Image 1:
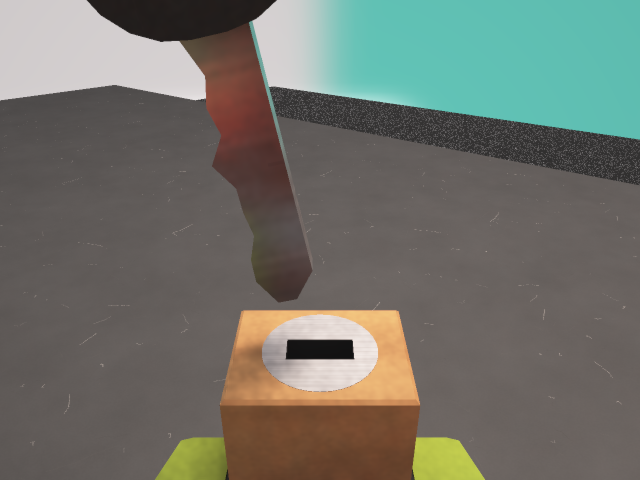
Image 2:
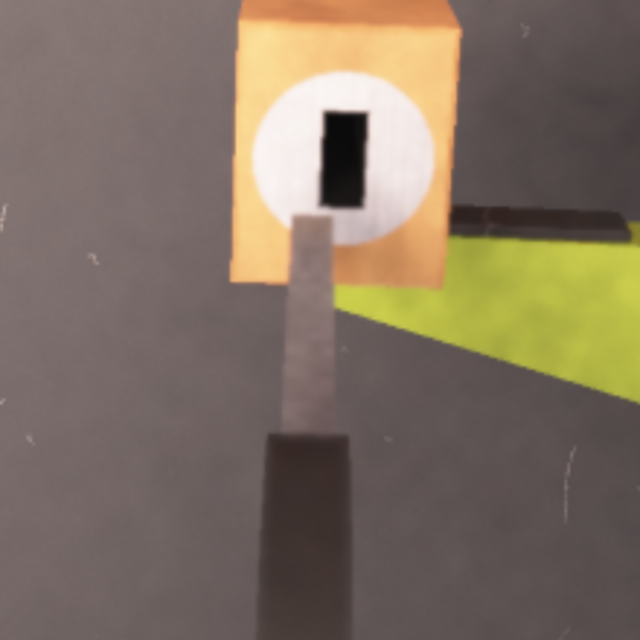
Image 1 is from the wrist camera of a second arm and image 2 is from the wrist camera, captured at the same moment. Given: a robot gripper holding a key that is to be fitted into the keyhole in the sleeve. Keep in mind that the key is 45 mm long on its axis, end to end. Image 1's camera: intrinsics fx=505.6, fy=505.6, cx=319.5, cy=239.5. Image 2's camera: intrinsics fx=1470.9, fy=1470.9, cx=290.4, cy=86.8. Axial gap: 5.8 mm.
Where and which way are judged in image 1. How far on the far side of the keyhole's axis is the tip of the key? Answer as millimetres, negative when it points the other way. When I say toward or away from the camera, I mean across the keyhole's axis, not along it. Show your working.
Image 1: tip at [288, 293], keyhole at [319, 349]
Image 2: tip at [311, 233], keyhole at [343, 159]
Let g be the gap along the axis, d the offset away from image 1's camera, and s the offset to the right in image 1
s ≈ -3.3 mm
In image 1 it looks 5.9 mm out along the axis: 0.77 g + 0.64 d + 0.02 s = 5.9
In image 2 it looks -2.6 mm across the axis (right is positive): -1.0 d + 0.1 s = -2.6
Solving: g = 5.9 mm, d = 2.3 mm
Answer: 2.3
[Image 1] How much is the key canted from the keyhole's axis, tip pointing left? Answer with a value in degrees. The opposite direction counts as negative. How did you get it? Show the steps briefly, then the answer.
Tip at [288, 293]
20 mm back along its center line: [235, 110]
If it were straight, that would be at [281, 105]
The difference has a component of 47.0 px left
At about 11.25 px/mm, that's 47.0 / 11.25 = 4.2 mm
Its tail end leans asin(4.2 / 20) = 12° that way, so its tip points right
Answer: -12
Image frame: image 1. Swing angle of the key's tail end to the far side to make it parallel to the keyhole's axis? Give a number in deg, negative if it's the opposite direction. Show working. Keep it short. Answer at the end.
If it were straight, the key would be seen about 56° from end-on
It's seen about 58° from end-on
Its tail end leans 58 - 56 = 2° to the far side, so its tip points to the near side
Answer: -2
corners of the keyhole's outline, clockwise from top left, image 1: [287, 339], [352, 339], [354, 360], [285, 360]
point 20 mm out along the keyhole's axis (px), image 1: [319, 176]
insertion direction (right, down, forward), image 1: [0.00, 0.88, 0.47]
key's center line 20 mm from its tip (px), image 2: [308, 429]
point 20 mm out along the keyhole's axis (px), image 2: [353, 264]
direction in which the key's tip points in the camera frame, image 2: [0.02, -0.45, 0.89]
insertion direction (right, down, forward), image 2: [0.01, -0.25, 0.97]
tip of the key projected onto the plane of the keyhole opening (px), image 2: [311, 204]
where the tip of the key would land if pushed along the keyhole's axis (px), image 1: [289, 337]
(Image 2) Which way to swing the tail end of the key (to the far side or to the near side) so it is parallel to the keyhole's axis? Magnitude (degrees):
12° to the near side
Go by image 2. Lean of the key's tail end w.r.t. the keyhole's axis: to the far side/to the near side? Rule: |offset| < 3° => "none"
far side
